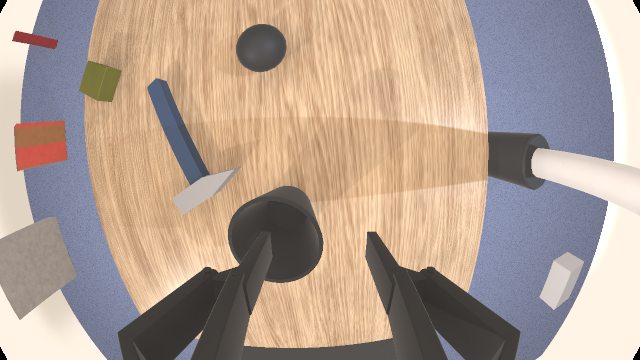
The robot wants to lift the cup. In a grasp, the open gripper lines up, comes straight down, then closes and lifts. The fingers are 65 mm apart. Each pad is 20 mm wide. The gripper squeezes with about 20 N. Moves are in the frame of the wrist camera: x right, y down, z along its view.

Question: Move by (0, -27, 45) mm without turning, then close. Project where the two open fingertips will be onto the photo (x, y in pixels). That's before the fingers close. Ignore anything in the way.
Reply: (281, 200) and (356, 200)

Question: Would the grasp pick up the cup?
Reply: No
